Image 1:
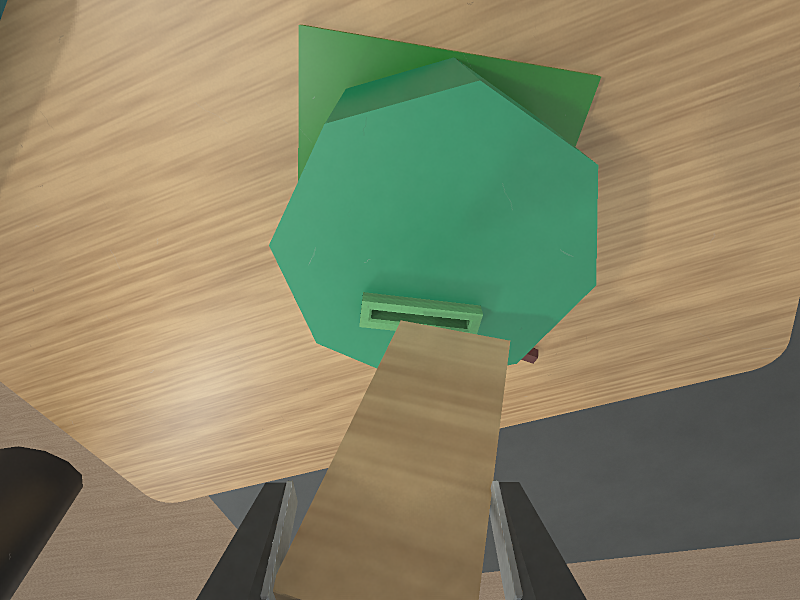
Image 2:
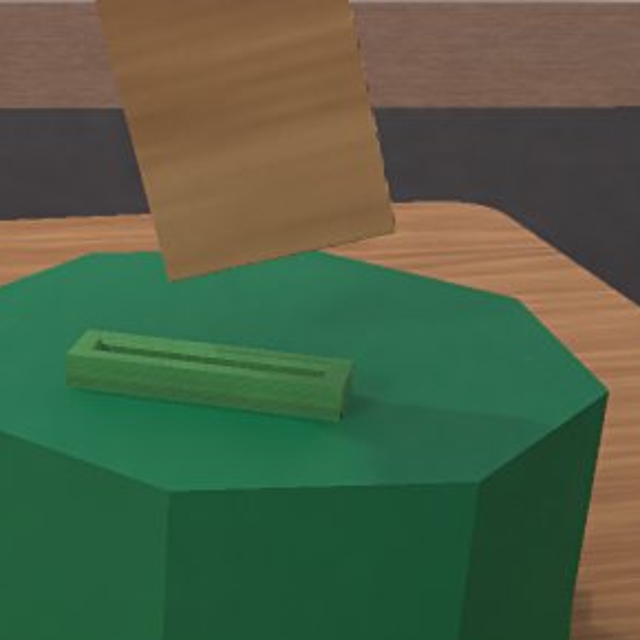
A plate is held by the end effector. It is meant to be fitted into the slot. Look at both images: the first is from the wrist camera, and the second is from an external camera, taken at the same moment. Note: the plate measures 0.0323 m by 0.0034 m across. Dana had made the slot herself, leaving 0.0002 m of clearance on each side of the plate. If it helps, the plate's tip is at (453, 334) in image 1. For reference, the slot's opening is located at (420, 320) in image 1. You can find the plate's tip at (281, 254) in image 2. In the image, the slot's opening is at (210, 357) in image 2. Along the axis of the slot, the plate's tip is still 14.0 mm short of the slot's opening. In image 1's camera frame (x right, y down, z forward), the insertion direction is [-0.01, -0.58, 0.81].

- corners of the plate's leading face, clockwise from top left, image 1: (401, 320), (510, 340), (508, 349), (400, 329)
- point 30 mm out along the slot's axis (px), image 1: (425, 387)
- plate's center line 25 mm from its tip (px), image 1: (435, 394)
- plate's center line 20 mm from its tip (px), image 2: (248, 116)
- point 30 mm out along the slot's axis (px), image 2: (221, 148)
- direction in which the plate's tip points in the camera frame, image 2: [0.27, 0.88, 0.38]
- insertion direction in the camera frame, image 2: [-0.01, 0.89, 0.46]
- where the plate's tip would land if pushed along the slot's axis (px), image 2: (274, 347)
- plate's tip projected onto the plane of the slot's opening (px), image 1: (448, 306)

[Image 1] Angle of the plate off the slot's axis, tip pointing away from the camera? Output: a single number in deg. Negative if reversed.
+3

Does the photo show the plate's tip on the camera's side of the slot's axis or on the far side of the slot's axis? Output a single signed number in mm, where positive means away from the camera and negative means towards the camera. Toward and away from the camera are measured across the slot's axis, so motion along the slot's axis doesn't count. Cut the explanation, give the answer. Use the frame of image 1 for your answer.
-4.2

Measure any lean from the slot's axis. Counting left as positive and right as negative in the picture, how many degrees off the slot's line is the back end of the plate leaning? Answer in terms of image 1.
16°

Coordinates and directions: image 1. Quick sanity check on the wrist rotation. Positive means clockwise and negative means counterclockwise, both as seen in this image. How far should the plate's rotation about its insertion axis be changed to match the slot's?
7°

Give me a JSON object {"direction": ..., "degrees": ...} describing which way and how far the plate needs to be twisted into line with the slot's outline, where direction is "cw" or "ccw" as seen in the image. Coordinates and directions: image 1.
{"direction": "cw", "degrees": 7}

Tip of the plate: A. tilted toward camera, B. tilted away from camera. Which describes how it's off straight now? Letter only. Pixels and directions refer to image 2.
A
